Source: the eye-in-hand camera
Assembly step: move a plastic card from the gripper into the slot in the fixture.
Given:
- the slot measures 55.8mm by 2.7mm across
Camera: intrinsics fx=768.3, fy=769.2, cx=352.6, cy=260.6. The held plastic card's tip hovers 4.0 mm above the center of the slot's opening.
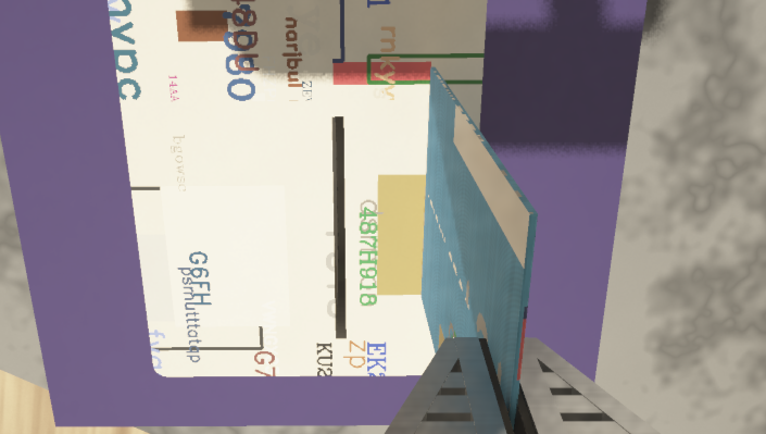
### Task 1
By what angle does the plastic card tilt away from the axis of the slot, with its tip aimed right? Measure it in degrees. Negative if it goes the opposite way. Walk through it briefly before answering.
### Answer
Tip at (427, 189)
50 mm back along its center line: (464, 289)
If it were straight, that would be at (454, 282)
The difference has a component of 9.3 px right
At about 6.11 px/mm, that's 9.3 / 6.11 = 1.5 mm
Its tail end leans asin(1.5 / 50) = 2° that way, so its tip points left
Answer: -2

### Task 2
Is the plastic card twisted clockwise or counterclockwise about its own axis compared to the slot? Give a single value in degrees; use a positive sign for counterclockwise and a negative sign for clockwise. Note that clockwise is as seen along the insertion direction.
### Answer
0

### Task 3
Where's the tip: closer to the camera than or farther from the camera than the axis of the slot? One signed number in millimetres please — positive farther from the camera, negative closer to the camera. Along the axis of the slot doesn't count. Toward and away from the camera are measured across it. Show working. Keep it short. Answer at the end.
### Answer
Tip at (427, 189), slot at (339, 234)
Gap along the axis ≈ 4.0 mm
Pushed straight in, it lands at (425, 183)
Its miss has a component of 41.5 px closer to the camera
Scale that way ≈ 4.08 px/mm
Offset = 41.5 / 4.08 = 10.2 mm
Answer: -10.2

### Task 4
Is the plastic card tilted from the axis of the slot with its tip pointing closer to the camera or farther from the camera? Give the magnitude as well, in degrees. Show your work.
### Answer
If it were straight, the plastic card would be seen about 19° from end-on
It's seen about 21° from end-on
Its tail end leans 21 - 19 = 2° farther from the camera, so its tip points closer to the camera
Answer: Closer, 2°

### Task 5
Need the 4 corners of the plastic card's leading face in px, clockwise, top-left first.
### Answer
(430, 73), (434, 73), (424, 291), (421, 291)

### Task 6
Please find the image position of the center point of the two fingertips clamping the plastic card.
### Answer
(489, 353)

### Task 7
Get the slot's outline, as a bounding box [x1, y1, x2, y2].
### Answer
[331, 116, 346, 339]

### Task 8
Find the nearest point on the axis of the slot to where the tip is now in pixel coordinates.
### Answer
(339, 240)
